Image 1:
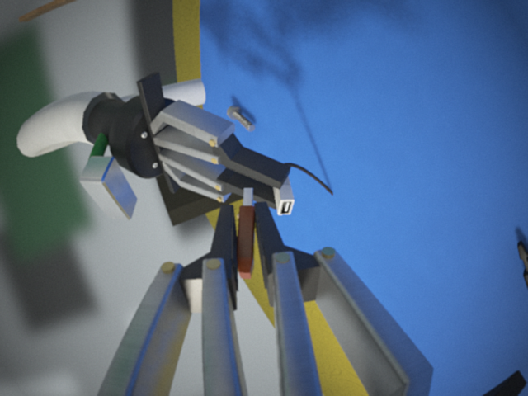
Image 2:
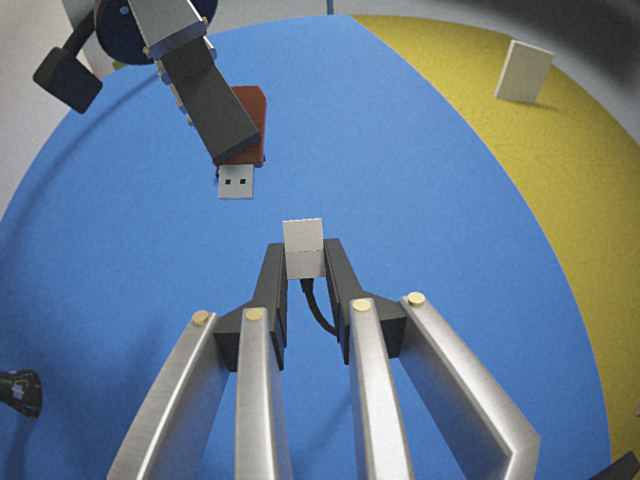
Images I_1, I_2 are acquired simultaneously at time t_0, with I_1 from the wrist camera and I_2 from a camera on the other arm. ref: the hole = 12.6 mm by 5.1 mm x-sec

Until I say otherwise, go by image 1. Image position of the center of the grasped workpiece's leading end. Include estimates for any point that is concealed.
(248, 194)
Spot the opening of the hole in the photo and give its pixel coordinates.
(285, 207)
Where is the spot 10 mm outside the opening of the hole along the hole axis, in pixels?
(288, 221)
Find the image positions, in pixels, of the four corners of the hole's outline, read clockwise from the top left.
(283, 202), (291, 201), (288, 213), (280, 213)
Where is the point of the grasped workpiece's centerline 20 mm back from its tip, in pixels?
(247, 228)
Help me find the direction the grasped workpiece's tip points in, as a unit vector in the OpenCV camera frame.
[0.00, -0.85, 0.53]
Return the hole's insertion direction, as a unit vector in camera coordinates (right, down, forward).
[-0.11, -0.80, 0.59]
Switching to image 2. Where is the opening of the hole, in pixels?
(301, 221)
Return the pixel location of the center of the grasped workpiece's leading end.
(236, 199)
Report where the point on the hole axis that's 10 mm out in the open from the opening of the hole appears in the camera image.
(300, 198)
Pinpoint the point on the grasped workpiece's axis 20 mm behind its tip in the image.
(239, 144)
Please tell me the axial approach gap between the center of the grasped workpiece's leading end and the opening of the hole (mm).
5
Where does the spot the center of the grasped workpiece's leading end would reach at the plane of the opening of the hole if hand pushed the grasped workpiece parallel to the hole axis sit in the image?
(236, 213)
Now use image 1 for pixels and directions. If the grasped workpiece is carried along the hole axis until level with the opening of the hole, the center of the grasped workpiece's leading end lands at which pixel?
(248, 186)
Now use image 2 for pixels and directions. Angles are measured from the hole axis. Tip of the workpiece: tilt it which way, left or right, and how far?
4.2° to the right
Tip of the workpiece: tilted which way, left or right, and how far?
4.2° to the left
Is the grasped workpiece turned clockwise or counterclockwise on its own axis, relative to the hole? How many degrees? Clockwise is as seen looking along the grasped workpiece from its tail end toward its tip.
2.9 degrees counterclockwise
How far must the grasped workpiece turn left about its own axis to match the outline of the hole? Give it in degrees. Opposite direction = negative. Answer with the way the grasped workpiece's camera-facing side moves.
2.9
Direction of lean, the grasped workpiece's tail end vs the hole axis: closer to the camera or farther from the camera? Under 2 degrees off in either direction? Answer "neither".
Closer
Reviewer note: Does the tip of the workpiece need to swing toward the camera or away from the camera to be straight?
The tip needs to swing 6.8° toward the camera.
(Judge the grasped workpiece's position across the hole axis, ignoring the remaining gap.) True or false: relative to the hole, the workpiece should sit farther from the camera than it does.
True
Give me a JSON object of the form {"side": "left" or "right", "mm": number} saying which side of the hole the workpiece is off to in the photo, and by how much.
{"side": "left", "mm": 25}
